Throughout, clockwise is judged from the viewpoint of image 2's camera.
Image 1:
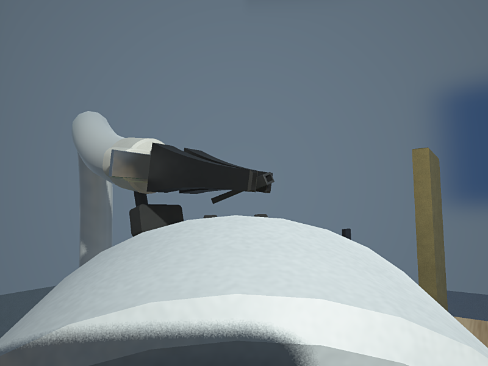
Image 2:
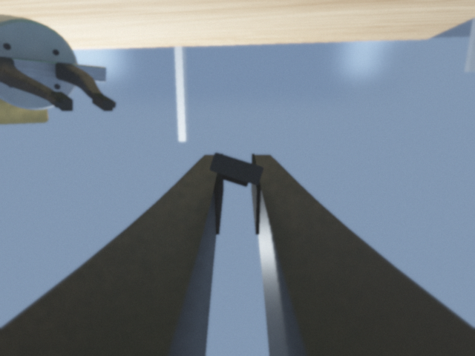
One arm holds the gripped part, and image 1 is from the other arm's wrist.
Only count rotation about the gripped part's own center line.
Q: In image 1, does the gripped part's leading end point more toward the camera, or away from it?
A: Toward

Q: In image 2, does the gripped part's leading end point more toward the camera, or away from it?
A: Away

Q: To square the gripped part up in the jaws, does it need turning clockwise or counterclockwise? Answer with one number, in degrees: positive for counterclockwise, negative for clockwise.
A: 18
